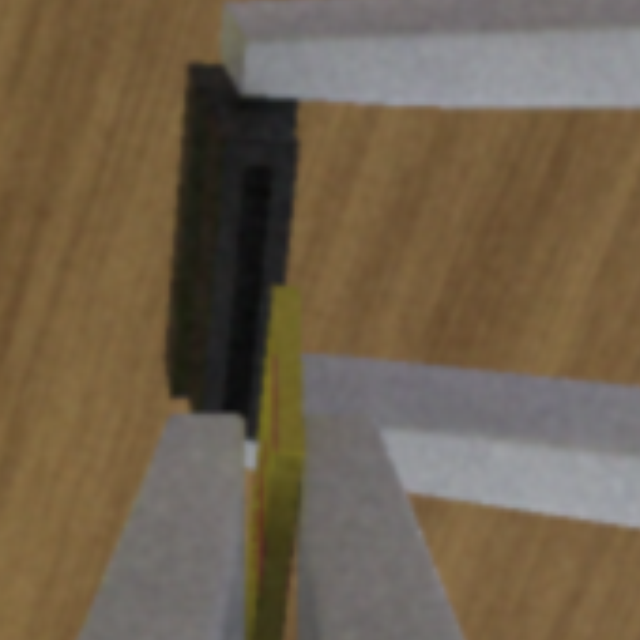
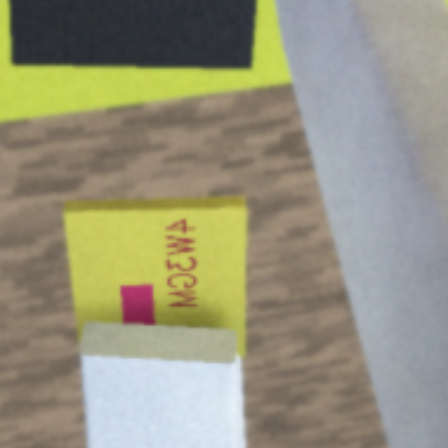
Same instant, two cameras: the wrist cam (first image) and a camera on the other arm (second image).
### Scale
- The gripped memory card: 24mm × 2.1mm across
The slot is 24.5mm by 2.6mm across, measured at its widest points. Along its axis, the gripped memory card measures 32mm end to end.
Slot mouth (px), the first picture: (246, 296)
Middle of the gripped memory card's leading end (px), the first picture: (272, 422)
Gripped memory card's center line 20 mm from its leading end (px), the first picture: (271, 531)
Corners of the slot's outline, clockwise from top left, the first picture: (244, 165), (273, 167), (248, 420), (221, 418)
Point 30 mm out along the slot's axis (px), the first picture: (279, 407)
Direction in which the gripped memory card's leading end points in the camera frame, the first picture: [0.02, -0.45, 0.89]
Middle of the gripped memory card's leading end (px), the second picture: (154, 203)
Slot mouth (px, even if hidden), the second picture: (132, 51)
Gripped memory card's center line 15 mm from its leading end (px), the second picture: (158, 277)
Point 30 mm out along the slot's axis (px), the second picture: (128, 233)
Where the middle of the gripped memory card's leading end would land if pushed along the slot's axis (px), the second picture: (159, 53)
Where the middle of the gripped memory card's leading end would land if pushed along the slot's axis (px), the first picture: (246, 330)
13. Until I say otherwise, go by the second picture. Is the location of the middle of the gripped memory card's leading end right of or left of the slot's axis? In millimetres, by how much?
3 mm right
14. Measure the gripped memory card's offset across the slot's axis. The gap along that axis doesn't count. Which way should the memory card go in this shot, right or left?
It should go left.
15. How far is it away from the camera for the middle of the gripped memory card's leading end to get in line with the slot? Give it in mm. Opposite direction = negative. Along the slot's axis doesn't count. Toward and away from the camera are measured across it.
0
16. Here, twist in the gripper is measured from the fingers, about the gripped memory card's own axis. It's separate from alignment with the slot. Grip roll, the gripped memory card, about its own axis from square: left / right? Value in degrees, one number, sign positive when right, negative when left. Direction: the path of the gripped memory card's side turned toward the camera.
5
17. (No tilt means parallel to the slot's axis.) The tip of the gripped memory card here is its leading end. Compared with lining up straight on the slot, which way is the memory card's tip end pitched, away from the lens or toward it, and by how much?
Toward the lens, 6°
